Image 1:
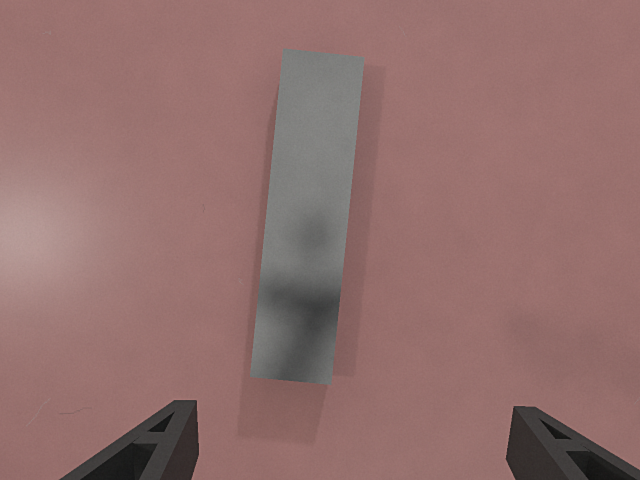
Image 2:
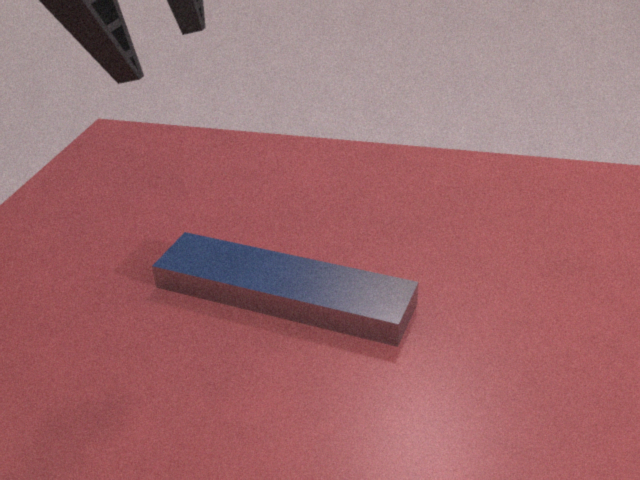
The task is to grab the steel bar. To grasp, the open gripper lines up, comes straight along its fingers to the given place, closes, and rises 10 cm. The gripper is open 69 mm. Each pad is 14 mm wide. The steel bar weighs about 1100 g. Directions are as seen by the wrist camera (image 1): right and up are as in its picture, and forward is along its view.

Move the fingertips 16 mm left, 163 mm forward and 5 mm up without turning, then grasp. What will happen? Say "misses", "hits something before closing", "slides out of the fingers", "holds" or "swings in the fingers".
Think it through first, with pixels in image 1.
Open fingertips: (242, 304) and (366, 307)
Their height above the table: 8 mm
Way in: clear.
The fingers overlap it by 13 mm from their tips.
Width at the pads: 44 mm
Once gripped, the pads press on it head-on.
Weight: about 1100 g
Center of mass: (307, 217)
That's more twist than the pads can resist.
Answer: swings in the fingers

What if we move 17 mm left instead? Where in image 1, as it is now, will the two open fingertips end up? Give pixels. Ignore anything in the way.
(118, 427) and (430, 433)

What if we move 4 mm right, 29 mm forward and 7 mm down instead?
(237, 411) and (482, 416)
